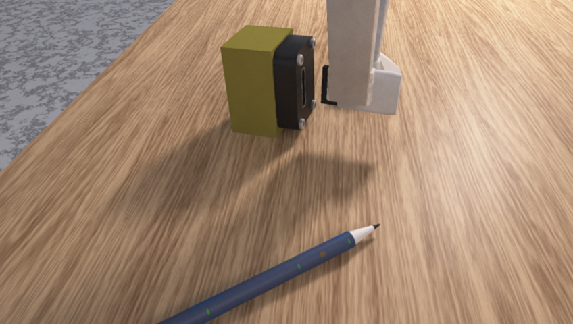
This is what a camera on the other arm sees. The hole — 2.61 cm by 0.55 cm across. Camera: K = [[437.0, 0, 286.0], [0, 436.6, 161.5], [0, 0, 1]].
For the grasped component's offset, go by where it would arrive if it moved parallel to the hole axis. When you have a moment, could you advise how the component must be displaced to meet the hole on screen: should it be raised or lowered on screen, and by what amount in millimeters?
Lowered, 3.7 mm
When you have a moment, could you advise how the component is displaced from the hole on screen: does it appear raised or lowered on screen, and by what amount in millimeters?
Raised, 3.7 mm
